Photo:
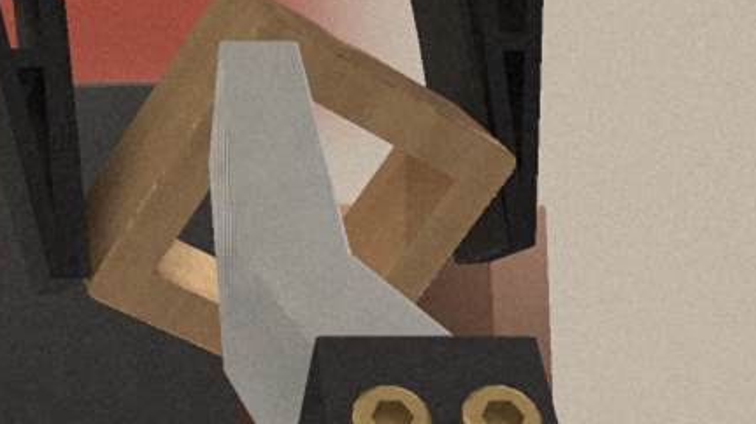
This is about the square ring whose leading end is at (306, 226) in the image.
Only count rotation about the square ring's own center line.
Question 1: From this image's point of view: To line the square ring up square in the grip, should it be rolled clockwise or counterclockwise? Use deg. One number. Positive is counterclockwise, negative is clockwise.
29.7
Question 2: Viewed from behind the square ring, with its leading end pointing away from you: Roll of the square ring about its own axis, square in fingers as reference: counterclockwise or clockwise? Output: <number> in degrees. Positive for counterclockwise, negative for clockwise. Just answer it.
29.7
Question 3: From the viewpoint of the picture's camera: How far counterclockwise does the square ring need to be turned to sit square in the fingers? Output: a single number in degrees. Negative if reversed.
29.7
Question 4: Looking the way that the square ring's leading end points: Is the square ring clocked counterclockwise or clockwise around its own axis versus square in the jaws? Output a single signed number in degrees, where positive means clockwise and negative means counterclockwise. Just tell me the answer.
-29.7
